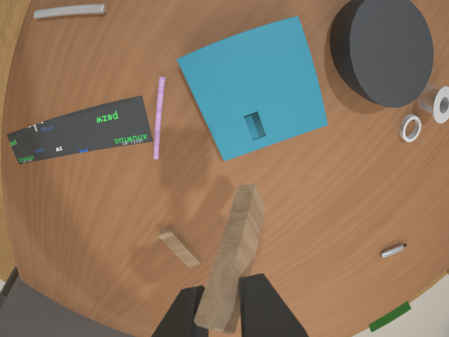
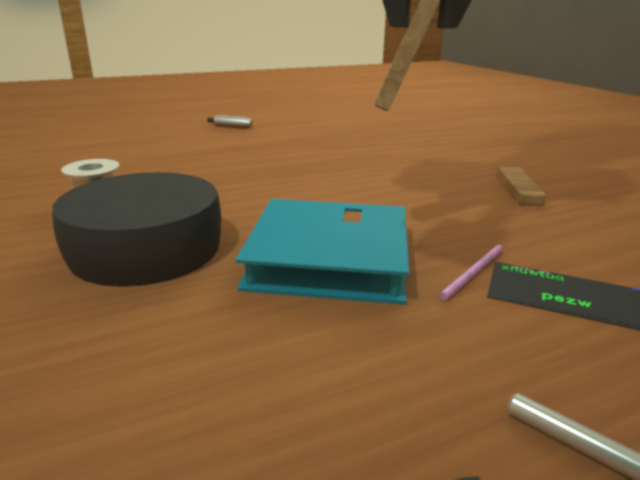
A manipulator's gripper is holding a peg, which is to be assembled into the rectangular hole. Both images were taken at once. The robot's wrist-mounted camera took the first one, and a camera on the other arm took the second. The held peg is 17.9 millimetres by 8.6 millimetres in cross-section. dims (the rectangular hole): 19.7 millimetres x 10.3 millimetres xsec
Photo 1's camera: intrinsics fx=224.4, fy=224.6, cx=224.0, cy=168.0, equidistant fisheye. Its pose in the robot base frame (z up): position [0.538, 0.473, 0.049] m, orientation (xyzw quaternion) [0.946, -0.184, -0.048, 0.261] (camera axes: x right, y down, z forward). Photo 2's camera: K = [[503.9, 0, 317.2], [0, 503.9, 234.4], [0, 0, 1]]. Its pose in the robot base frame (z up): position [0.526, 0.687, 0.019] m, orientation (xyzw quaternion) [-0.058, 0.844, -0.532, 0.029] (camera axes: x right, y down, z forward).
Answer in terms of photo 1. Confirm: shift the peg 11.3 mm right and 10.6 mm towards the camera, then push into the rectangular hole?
Not yet. Swing the peg's rear end 20 degrees right and 11 degrees towards the camera, pivoting on its tip. Then make that move, and push it straight in.
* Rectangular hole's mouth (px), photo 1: (255, 126)
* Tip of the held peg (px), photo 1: (253, 194)
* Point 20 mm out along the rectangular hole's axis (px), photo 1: (259, 137)
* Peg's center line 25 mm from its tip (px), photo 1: (241, 240)
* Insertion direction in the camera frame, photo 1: [-0.01, -0.51, 0.86]
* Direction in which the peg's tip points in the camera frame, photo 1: [0.27, -0.71, 0.65]
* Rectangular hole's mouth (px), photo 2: (352, 214)
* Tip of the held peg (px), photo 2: (380, 108)
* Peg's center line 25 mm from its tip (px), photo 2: (400, 64)
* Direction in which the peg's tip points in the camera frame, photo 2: [-0.39, 0.87, 0.30]
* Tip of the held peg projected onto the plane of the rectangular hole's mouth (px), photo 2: (373, 209)
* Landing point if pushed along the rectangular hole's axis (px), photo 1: (243, 143)
